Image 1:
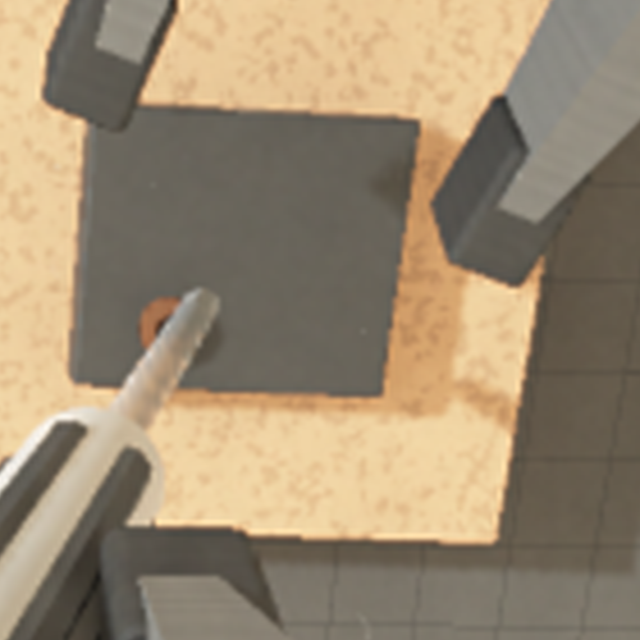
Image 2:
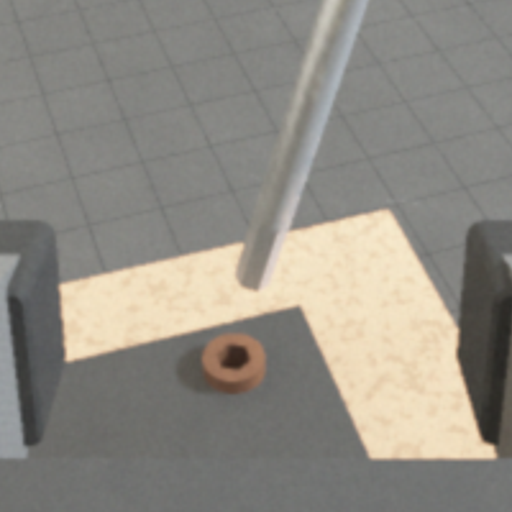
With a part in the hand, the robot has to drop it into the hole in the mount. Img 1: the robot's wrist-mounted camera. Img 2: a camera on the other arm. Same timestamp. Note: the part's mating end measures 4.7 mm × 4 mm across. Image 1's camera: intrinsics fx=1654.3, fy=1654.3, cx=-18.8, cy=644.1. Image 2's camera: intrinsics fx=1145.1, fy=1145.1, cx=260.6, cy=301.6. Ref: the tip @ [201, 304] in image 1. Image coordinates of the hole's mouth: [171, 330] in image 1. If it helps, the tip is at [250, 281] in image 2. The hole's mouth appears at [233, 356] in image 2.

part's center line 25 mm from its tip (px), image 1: [177, 342]
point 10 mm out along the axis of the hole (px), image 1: [182, 344]
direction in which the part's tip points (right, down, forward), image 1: [0.24, -0.37, 0.90]
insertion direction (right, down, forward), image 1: [-0.06, -0.36, 0.93]
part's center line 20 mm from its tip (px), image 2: [294, 151]
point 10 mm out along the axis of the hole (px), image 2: [231, 311]
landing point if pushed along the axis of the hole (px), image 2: [254, 397]
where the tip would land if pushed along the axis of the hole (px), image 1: [172, 275]

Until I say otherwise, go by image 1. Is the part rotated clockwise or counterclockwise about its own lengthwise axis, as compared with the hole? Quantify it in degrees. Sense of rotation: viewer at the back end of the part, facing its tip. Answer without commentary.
3 degrees counterclockwise

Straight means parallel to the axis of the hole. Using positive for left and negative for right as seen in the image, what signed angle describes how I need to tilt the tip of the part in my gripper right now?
17°

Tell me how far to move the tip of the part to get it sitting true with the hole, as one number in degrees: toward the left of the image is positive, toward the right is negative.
17°

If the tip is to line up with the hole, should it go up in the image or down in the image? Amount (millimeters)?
8 mm down

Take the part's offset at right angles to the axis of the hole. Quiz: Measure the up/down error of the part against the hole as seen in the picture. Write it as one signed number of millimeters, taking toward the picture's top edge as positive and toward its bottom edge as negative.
+8 mm

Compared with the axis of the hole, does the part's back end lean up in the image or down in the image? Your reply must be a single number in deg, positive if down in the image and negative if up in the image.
1

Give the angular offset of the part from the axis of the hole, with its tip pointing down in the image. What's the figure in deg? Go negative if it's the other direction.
-1
